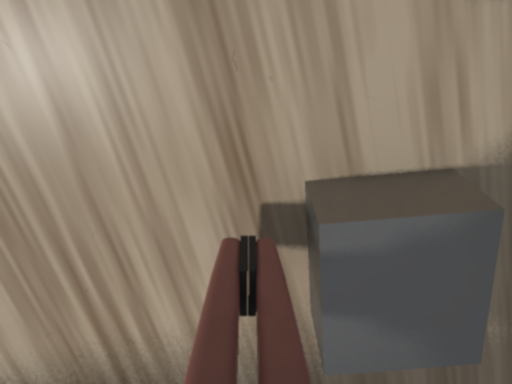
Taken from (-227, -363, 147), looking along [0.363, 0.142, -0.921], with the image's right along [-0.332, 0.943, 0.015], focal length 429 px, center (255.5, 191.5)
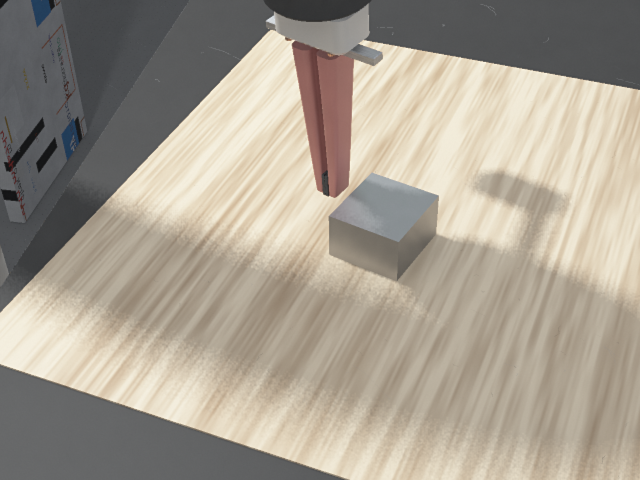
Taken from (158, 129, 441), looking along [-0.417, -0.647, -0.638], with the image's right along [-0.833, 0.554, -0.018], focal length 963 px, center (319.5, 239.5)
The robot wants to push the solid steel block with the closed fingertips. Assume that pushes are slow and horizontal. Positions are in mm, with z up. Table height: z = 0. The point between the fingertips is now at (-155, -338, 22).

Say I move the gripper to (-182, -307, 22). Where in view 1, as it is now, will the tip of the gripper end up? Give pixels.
(366, 216)

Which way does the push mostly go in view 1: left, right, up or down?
right

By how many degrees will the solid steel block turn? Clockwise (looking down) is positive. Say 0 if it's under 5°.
31

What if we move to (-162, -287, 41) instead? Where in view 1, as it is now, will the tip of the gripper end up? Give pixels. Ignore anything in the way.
(414, 318)
